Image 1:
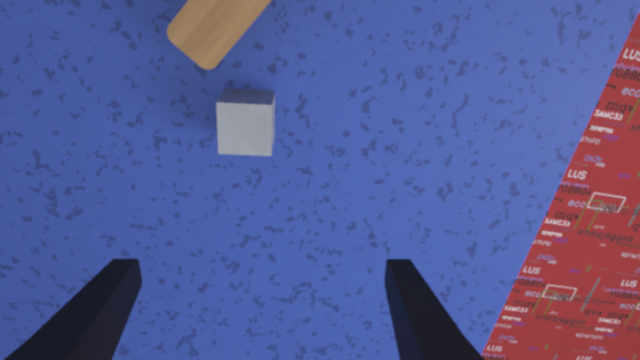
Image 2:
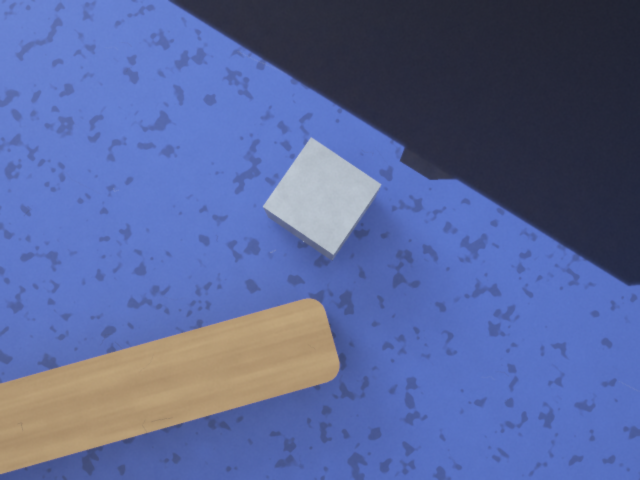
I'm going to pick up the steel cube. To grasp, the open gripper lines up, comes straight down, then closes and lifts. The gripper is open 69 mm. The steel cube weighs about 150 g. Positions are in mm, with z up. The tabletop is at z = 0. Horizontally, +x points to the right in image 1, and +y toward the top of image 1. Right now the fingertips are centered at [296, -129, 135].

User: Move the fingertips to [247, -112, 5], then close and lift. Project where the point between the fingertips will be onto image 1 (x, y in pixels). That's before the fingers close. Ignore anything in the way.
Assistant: [187, 91]

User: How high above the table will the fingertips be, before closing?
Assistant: 5 mm

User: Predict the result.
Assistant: A finger hits the steel cube on the way in.

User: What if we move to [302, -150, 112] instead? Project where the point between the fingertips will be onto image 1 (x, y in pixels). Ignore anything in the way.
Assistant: [289, 278]

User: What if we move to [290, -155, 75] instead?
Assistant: [263, 231]
